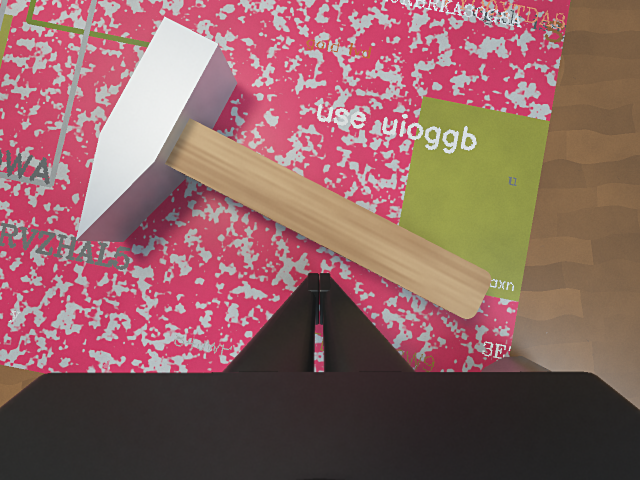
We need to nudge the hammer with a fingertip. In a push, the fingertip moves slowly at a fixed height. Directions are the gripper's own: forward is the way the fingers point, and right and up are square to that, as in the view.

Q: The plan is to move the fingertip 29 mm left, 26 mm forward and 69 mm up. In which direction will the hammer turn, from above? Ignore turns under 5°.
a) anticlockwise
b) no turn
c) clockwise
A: a

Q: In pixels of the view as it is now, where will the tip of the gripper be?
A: [269, 163]

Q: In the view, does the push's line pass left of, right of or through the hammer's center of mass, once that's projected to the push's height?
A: Right of it

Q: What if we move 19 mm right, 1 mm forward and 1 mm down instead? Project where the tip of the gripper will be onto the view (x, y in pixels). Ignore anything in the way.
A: [351, 289]

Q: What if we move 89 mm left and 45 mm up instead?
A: [149, 212]

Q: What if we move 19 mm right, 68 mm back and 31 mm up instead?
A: [384, 307]
